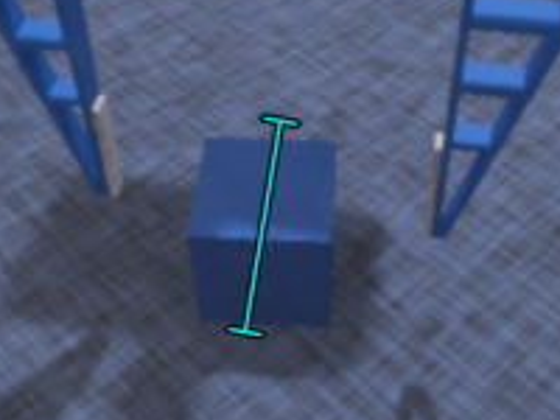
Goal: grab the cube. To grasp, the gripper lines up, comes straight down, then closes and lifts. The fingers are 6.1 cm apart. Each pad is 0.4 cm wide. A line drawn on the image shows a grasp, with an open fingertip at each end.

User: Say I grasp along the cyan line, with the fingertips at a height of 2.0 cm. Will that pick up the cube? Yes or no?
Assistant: Yes
